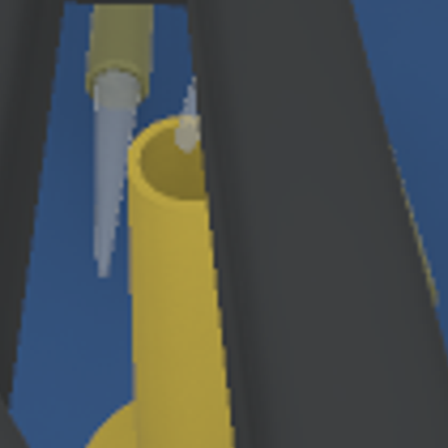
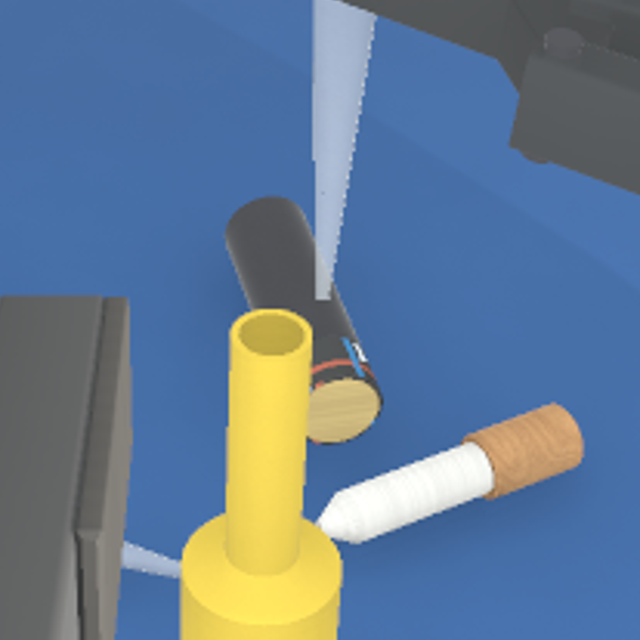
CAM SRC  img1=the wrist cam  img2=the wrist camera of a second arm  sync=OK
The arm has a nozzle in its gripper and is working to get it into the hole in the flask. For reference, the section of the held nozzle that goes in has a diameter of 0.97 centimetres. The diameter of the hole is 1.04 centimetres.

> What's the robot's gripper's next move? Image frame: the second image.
Swing the nozzle's upper end 20.7° to the near side, pivoting on its bottom. Move the nozzle 7.5 mm left and 3.6 mm to the far side. Then guide it straight in.
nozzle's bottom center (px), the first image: (183, 143)
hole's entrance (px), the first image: (188, 161)
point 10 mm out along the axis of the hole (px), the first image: (188, 87)
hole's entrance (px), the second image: (271, 334)
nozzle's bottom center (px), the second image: (322, 298)
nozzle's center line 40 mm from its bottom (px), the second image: (342, 37)
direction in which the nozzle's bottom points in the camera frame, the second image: [-0.03, 0.93, 0.36]
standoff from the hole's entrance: 10.7 mm
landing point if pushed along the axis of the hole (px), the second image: (318, 352)
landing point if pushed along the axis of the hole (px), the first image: (184, 225)
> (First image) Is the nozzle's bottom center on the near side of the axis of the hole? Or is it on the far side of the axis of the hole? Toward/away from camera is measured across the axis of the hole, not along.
near side
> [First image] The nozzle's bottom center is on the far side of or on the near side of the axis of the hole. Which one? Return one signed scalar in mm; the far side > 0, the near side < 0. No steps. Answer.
-8.3
